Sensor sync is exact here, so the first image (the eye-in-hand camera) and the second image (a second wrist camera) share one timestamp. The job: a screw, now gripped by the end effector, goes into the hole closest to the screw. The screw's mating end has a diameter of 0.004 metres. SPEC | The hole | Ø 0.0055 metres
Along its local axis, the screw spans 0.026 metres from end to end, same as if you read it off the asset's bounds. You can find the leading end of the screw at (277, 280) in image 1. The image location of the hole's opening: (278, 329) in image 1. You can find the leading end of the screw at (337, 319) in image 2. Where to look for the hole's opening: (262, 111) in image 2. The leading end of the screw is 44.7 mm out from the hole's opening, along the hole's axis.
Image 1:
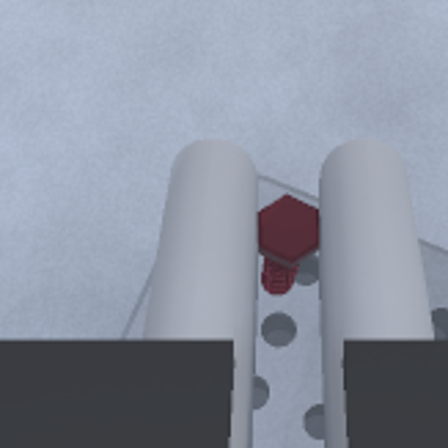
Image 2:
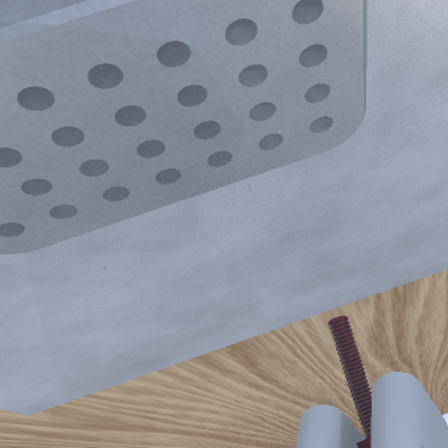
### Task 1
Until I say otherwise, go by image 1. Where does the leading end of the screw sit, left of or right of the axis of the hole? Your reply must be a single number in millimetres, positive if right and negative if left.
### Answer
0.2
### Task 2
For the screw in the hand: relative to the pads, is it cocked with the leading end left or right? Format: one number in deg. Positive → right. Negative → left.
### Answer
-3
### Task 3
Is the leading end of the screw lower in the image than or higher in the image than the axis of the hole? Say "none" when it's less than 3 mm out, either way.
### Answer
none
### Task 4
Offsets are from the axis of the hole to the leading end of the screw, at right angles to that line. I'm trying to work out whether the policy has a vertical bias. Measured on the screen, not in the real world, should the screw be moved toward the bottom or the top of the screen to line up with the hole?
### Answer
Top
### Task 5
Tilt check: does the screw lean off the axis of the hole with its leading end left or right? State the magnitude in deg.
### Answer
left, 3 degrees
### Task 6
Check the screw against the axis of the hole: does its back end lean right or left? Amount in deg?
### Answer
right, 3 degrees
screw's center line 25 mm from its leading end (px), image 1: (289, 229)
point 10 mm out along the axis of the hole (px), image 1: (278, 318)
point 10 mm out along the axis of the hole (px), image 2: (279, 156)
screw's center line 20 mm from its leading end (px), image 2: (370, 422)
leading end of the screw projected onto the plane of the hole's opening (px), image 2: (257, 108)
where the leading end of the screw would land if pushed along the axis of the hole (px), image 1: (279, 339)
